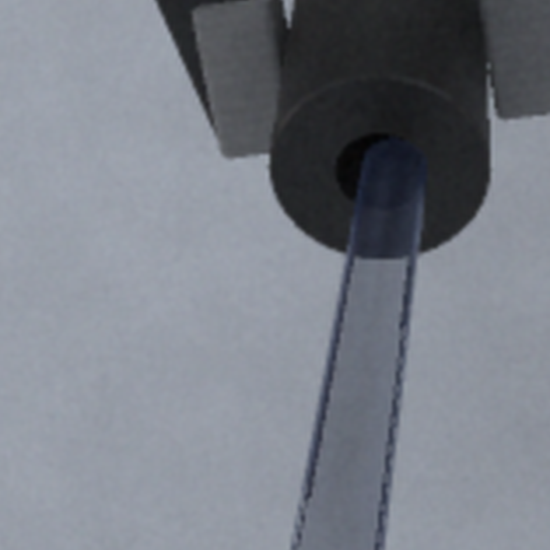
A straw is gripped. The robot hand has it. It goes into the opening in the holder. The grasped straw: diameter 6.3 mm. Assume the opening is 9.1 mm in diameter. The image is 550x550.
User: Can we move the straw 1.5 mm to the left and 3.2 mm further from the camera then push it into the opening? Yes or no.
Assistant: No. Tilt the straw's tail end 3° to the right and 6° further from the camera, pivoting on its tip. Then make that move, and push it straight in.

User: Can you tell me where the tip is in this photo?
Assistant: (395, 168)

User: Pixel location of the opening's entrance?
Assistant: (380, 171)

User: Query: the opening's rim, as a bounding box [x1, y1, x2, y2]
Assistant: [334, 133, 425, 209]

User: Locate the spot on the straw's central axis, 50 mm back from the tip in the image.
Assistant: (350, 467)

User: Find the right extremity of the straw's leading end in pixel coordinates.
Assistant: (427, 170)

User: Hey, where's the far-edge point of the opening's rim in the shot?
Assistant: (378, 209)

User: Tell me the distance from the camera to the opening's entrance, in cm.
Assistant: 18.3 cm

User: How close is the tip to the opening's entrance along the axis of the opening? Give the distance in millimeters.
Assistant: 4.2 mm

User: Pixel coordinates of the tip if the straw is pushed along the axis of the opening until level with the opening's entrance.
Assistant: (396, 145)

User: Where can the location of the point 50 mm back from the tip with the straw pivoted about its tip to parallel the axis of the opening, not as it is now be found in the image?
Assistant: (378, 528)
